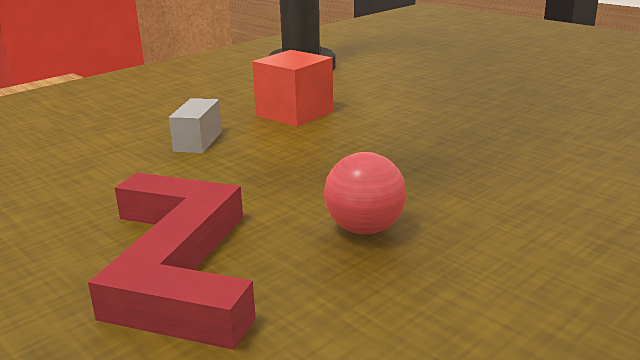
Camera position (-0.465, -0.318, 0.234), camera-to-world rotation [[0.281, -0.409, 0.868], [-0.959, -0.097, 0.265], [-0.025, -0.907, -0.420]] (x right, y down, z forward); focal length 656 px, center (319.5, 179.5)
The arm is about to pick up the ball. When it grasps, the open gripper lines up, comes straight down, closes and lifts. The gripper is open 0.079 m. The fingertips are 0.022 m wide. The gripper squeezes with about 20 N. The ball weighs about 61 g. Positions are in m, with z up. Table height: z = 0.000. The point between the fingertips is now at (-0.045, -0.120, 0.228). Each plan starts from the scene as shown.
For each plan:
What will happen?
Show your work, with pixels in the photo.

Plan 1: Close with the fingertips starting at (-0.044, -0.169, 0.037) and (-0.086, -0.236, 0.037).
Open fingertips: (294, 168) and (369, 203)
Their height above the table: 0.037 m
Way in: a finger hits the ball at (380, 191).
Answer: A finger hits the ball on the way in.

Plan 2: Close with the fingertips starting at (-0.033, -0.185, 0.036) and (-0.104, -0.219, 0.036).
Open fingertips: (318, 165) and (336, 214)
Their height above the table: 0.036 m
Way in: clear.
The fingers overlap it by 0.017 m from their tips.
They meet a corner or a slope.
That's too steep for friction to hold.
Answer: It slips out as the fingers close.

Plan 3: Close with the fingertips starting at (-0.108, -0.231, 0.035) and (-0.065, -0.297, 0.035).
Open fingertips: (354, 219) and (466, 200)
Their height above the table: 0.035 m
Way in: clear.
Between the pads: nothing. They close 0.007 m to the side of it.
Answer: The fingers miss it, and close on air.
